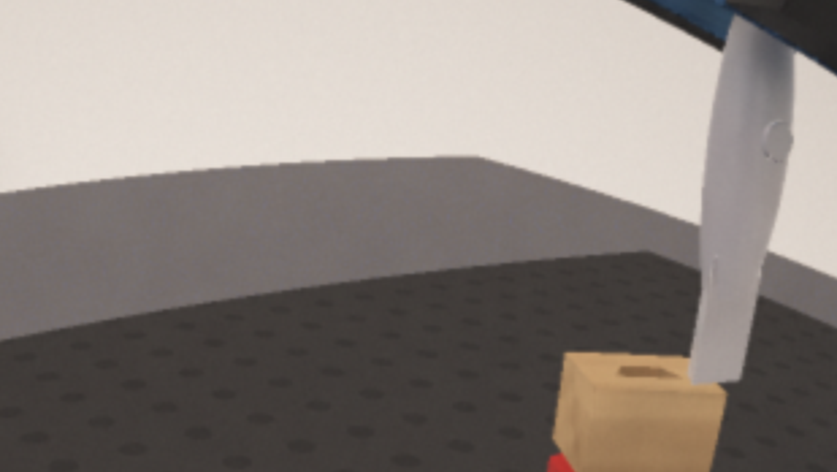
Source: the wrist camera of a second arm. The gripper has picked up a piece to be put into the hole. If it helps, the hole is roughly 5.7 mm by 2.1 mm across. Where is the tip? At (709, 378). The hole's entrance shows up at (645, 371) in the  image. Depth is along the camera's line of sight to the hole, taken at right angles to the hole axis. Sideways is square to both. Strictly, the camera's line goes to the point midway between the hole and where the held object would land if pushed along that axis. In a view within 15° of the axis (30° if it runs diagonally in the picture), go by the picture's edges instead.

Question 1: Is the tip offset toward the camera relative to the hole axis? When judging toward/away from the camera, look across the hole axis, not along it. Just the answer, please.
Yes
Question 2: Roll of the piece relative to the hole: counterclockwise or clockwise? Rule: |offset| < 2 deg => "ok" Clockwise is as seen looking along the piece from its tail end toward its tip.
Counterclockwise
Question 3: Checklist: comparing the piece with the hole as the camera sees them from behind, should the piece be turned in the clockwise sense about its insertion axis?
Yes
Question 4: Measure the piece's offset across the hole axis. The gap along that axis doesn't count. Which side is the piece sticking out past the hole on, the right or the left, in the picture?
right
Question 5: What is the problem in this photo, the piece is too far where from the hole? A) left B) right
B
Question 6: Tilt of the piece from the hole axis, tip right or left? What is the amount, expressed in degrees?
0 deg
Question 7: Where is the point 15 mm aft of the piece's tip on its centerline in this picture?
(745, 169)
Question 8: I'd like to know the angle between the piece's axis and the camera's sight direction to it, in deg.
71
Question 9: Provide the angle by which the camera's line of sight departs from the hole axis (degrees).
70
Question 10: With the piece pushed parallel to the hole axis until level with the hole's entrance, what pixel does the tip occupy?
(705, 397)
